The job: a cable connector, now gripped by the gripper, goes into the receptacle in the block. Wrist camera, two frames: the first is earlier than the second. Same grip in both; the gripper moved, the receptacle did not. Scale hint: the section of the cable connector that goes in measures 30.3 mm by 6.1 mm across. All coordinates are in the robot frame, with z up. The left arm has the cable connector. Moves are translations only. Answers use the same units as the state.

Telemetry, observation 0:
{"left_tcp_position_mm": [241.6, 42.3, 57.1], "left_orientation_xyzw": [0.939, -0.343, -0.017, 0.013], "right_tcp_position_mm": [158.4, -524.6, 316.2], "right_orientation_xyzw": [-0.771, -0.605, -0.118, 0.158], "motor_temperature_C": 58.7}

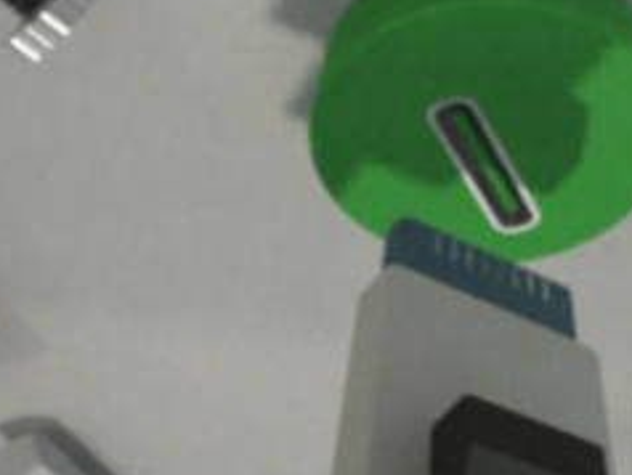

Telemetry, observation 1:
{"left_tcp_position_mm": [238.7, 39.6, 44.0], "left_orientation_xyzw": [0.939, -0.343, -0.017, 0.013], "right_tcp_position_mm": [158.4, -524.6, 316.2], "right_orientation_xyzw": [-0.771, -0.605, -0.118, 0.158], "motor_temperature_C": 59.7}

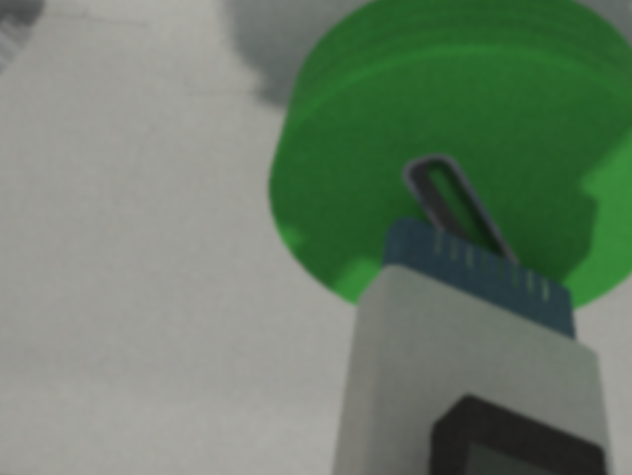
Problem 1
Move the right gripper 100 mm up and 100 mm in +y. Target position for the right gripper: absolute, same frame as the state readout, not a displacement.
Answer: [158.4, -424.6, 416.2]
